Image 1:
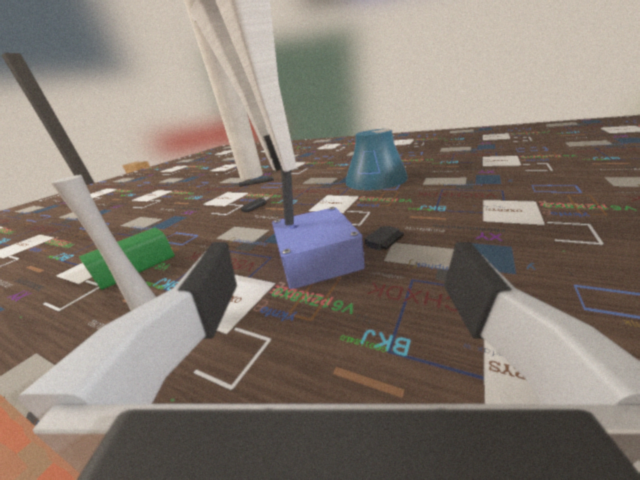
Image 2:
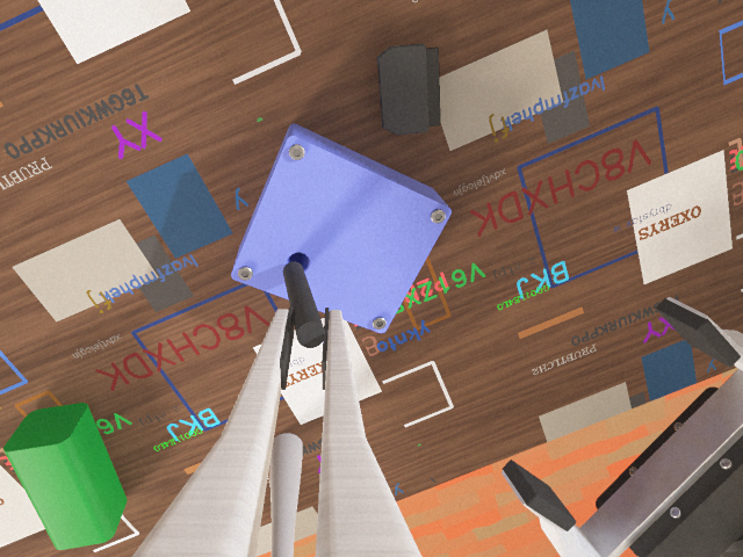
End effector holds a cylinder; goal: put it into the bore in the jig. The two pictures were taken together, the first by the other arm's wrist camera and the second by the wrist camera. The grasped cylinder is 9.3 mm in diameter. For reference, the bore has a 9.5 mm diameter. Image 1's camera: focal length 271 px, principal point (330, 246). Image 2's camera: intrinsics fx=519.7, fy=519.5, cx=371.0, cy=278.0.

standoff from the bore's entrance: 3.5 mm
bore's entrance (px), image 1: (293, 226)
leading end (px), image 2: (293, 271)
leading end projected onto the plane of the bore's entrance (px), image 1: (290, 226)
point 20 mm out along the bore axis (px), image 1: (289, 207)
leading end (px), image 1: (289, 223)
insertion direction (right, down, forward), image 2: [-0.12, -0.42, 0.90]
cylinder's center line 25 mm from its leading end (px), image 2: (298, 289)
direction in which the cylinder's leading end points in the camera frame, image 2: [-0.22, -0.30, 0.93]
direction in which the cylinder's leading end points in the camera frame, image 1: [-0.02, 0.87, 0.49]
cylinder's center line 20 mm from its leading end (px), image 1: (288, 204)
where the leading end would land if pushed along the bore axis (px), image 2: (293, 268)
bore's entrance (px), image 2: (298, 262)

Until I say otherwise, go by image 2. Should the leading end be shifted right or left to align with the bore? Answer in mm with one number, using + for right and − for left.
+2.1

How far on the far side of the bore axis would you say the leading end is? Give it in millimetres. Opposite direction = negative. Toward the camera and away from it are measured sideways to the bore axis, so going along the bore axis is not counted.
+2.8

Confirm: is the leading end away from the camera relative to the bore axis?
yes
